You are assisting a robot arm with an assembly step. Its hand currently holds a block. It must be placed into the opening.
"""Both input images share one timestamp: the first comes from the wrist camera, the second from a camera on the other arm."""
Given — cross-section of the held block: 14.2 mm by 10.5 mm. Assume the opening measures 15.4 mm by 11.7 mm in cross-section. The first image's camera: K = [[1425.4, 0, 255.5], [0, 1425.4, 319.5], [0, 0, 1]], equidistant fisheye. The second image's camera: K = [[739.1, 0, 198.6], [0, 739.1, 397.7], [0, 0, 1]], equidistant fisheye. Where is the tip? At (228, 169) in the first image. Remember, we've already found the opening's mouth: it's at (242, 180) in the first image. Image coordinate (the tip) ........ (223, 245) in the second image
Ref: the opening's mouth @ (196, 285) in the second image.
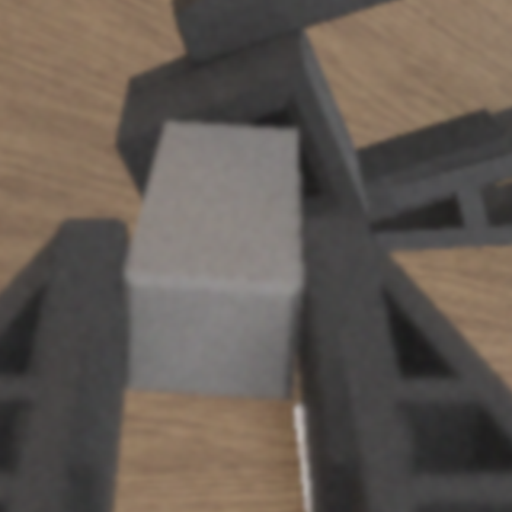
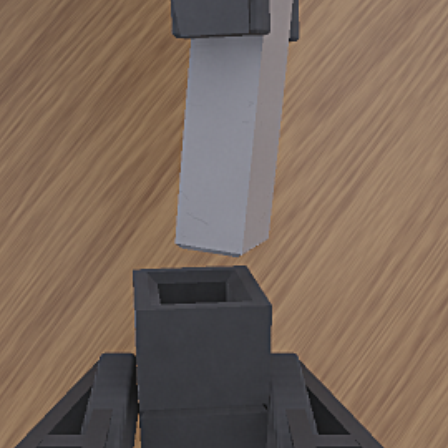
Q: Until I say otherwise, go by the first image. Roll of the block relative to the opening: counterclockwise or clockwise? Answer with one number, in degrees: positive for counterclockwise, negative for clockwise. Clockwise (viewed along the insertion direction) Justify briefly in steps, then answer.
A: Across its tip, its midline runs from (171, 166) to (286, 173)
Matched to the opening, that would run from (176, 190) to (282, 148)
So it's rolled about 27° clockwise
Answer: -27

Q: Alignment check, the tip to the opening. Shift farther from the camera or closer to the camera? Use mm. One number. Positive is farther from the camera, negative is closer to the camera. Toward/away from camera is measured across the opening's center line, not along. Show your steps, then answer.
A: The first image: tip at (228, 169), opening at (242, 180)
The second image: tip at (223, 245), opening at (196, 285)
Let g be the gap along the axis, d the offset away from the first image's camera, and s the offset to the right in the first image
s ≈ -1.6 mm
In the first image it looks -1.2 mm out along the axis: 0.39 g + 0.92 d + 0.01 s = -1.2
In the second image it looks 6.3 mm out along the axis: 0.96 g + 0.08 d - 0.26 s = 6.3
Solving: g = 6.5 mm, d = -4.0 mm
Answer: 4.0

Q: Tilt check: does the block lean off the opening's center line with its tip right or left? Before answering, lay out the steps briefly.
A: Tip at (228, 169)
30 mm back along its center line: (217, 269)
If it were straight, that would be at (227, 295)
The difference has a component of 9.7 px left
At about 11.03 px/mm, that's 9.7 / 11.03 = 0.9 mm
Its tail end leans asin(0.9 / 30) = 2° that way, so its tip points right
Answer: Right

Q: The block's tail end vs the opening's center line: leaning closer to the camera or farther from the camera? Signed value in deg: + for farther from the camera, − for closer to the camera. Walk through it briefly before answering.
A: If it were straight, the block would be seen about 22° from end-on
It's seen about 18° from end-on
Its tail end leans 22 - 18 = 4° closer to the camera, so its tip points farther from the camera
Answer: -4

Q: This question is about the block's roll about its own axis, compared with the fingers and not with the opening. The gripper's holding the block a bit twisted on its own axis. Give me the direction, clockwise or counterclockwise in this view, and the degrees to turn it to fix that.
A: Counterclockwise, 3°

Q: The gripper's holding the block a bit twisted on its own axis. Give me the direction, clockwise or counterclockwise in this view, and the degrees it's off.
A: Clockwise, 3°

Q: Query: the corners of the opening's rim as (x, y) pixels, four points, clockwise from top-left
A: (160, 161), (285, 111), (323, 199), (202, 246)

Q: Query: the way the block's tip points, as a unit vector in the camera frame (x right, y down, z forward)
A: [0.02, -0.40, 0.92]

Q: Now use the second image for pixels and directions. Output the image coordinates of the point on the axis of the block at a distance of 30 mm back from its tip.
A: (241, 52)

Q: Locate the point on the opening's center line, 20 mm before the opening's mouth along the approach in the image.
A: (194, 159)

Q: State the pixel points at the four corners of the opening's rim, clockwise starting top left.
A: (156, 274), (226, 272), (240, 298), (161, 301)

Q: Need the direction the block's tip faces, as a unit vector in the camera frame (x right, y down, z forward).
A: [-0.08, 0.91, 0.41]

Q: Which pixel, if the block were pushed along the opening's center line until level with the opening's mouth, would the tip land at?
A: (223, 284)

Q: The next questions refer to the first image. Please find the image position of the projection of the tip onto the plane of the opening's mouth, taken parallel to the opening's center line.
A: (229, 148)
